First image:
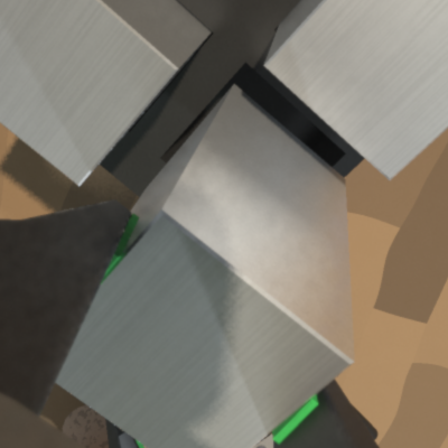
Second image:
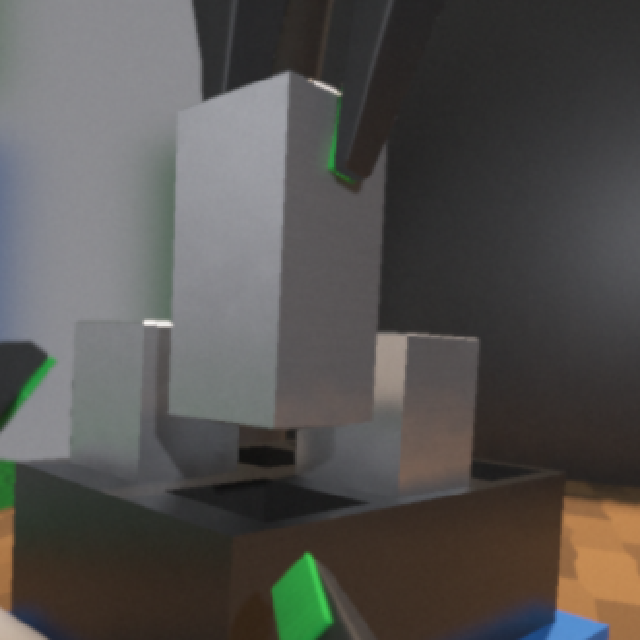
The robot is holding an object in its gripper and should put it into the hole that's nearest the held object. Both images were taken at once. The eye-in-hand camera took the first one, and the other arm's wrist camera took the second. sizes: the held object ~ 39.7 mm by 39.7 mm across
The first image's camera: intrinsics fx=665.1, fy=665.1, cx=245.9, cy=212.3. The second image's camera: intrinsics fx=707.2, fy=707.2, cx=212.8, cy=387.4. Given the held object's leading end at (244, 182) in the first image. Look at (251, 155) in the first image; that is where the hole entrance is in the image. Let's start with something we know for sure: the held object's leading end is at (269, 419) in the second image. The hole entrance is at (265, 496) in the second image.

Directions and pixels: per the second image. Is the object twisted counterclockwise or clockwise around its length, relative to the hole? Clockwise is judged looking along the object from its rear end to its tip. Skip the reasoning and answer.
counterclockwise
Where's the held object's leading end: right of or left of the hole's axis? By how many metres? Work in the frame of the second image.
0.0001 m right
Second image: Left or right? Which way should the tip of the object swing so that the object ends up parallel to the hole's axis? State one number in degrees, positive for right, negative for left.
-1
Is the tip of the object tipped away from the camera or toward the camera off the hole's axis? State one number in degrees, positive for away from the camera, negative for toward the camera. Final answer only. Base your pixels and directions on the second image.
-1
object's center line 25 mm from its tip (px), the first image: (232, 219)
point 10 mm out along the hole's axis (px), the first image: (248, 167)
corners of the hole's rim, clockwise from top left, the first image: (245, 61), (346, 153), (256, 239), (159, 158)
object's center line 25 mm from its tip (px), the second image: (273, 328)
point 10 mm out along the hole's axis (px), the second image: (267, 461)
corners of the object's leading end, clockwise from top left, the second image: (170, 415), (266, 411), (370, 423), (274, 430)
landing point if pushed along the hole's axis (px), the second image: (265, 497)
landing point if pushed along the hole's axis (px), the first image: (251, 156)
